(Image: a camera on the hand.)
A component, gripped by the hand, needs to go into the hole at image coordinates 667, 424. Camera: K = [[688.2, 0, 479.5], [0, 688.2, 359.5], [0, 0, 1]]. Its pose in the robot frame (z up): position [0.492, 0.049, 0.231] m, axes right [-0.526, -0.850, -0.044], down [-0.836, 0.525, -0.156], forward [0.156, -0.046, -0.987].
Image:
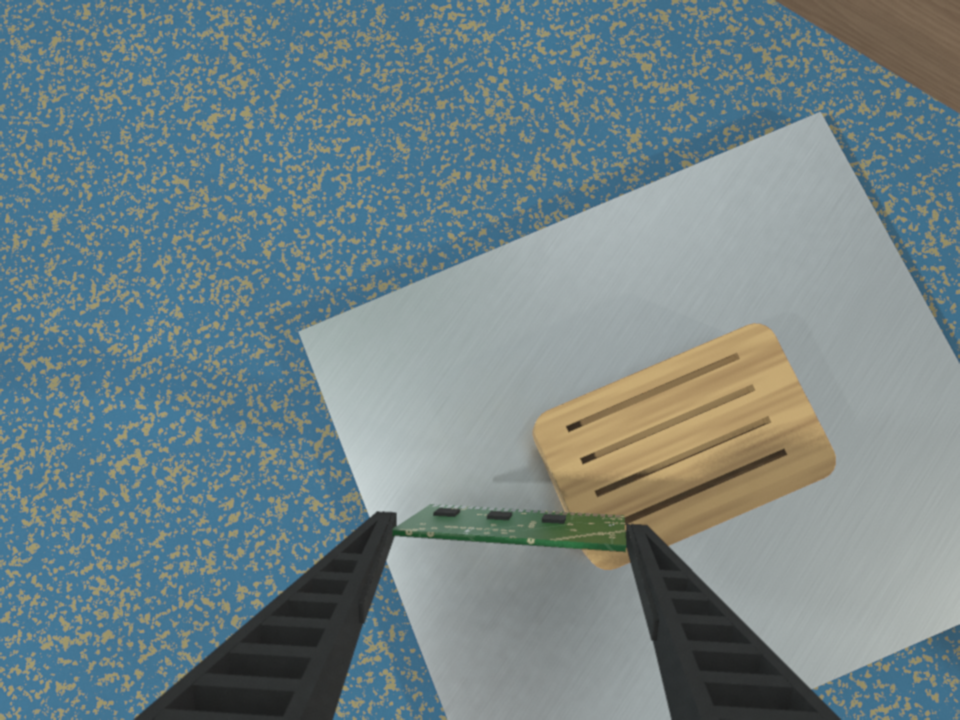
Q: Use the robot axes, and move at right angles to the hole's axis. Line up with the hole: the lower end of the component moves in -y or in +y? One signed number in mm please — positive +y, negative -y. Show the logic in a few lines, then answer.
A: Move right ≈ 41.2 mm, along [-0.53, -0.85, 0.00]
Move down in the image ≈ -24.4 mm, along [-0.85, 0.53, 0.00]
y: 41.2 × -0.85 + -24.4 × 0.53 = -48.0 mm
Final answer: -48.0
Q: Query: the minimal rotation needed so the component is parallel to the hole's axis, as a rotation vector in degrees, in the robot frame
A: [11, 1, 0]
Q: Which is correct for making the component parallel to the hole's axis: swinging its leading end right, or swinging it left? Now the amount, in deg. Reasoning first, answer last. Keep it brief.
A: Leading end at (524, 512)
30 mm back along its center line: (508, 536)
If it were straight, that would be at (527, 520)
The difference has a component of 19.5 px left
At about 4.3 px/mm, that's 19.5 / 4.3 = 4.5 mm
Its tail end leans asin(4.5 / 30) = 9° that way, so its leading end points right
Final answer: Left, 9°
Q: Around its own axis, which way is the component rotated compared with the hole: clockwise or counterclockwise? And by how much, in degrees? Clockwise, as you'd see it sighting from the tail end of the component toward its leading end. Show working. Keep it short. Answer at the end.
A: Across its leading end, its midline runs from (433, 506) to (621, 517)
Matched to the hole, that would run from (440, 546) to (612, 476)
So it's rolled about 25° clockwise
Final answer: Clockwise, 25°
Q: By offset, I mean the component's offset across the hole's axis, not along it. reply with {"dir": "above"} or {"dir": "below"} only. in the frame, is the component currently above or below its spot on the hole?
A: {"dir": "below"}
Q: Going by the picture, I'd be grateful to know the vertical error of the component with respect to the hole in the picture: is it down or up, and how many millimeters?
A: Down, 24.4 mm
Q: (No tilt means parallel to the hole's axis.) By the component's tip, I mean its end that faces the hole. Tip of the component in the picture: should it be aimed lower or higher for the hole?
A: lower
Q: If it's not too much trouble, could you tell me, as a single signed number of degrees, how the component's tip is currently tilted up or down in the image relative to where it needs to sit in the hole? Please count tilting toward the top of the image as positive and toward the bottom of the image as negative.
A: +7°
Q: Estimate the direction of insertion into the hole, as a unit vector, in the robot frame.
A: [0.00, 0.00, -1.00]
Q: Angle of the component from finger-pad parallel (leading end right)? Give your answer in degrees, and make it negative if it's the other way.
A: +8
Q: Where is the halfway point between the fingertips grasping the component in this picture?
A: (510, 526)
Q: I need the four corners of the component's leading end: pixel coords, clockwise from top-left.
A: (433, 503), (621, 514), (621, 520), (433, 509)
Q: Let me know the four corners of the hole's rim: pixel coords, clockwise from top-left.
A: (580, 457), (751, 384), (754, 390), (583, 464)
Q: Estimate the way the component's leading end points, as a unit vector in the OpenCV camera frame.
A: [0.19, 0.03, 0.98]
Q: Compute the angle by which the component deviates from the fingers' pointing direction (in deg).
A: 19°
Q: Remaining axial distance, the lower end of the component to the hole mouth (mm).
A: Unclear from nearly end-on: roughly 0 to 13 mm. A side view would settle it.
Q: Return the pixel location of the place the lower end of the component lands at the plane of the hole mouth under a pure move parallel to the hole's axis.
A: (524, 511)
